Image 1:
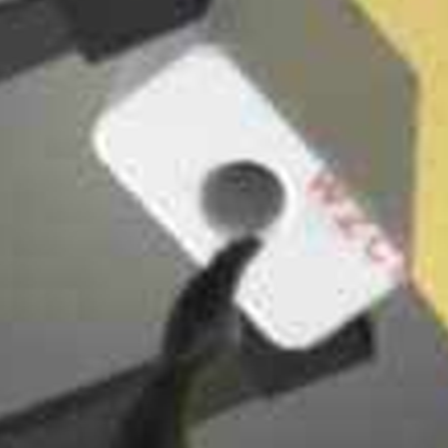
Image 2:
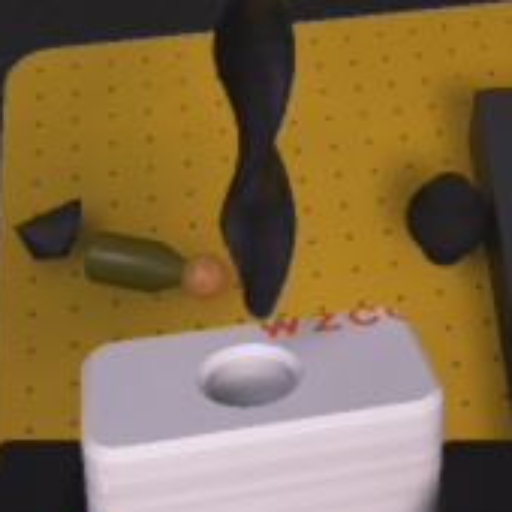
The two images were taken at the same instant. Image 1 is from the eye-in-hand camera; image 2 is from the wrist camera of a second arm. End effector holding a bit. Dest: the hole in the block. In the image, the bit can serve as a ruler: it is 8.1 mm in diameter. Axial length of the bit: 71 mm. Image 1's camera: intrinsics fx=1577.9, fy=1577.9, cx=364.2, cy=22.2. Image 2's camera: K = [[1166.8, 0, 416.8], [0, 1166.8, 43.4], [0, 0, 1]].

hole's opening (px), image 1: (246, 200)
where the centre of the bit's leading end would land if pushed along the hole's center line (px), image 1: (246, 210)
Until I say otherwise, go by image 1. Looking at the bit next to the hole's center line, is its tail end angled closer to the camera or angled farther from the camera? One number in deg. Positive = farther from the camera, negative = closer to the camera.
6
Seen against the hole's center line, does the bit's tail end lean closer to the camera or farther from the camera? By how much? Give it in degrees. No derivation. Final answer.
farther, 6 degrees
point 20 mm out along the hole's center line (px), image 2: (244, 213)
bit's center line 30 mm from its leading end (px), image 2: (253, 49)
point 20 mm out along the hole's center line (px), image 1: (223, 286)
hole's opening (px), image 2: (250, 374)
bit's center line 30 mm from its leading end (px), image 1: (162, 426)
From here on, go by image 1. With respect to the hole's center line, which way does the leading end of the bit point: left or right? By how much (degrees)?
right, 5 degrees
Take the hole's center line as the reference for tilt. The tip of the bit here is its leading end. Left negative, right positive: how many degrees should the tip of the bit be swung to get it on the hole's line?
-5°
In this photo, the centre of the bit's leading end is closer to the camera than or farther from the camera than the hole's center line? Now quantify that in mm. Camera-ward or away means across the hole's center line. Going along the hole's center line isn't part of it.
farther, 1.4 mm
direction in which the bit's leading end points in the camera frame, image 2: [-0.04, 0.89, 0.45]
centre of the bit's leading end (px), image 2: (259, 295)
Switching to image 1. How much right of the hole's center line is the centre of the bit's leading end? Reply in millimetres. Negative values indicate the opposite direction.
0.4
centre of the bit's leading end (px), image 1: (235, 254)
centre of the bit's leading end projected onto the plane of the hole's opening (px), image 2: (261, 377)
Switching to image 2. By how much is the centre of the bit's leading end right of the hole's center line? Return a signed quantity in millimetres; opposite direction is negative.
1.2
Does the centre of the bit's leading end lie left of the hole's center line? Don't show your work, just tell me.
no
